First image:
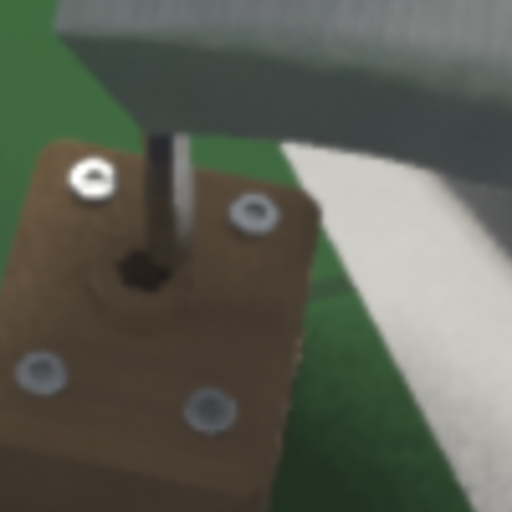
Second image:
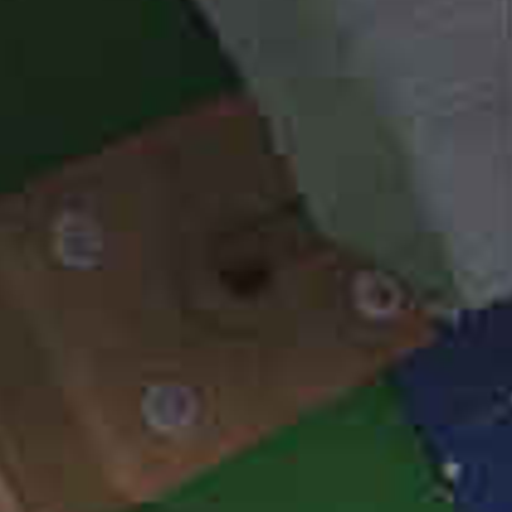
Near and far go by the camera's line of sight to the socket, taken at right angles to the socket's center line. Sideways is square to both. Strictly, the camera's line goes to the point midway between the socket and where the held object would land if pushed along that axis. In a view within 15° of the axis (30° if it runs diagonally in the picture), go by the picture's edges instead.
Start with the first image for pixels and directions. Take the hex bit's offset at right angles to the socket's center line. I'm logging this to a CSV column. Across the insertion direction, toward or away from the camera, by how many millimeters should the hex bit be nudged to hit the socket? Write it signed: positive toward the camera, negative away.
1
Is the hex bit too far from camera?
Yes
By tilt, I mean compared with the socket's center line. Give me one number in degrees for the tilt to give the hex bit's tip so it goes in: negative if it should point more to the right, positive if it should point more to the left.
+5.2°
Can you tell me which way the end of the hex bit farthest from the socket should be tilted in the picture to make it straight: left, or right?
Right
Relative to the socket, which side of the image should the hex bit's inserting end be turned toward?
Left
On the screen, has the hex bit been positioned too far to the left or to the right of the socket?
It has been positioned too far to the right.
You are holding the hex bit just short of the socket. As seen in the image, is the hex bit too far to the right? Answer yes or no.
Yes
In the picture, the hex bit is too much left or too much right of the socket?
Too much right
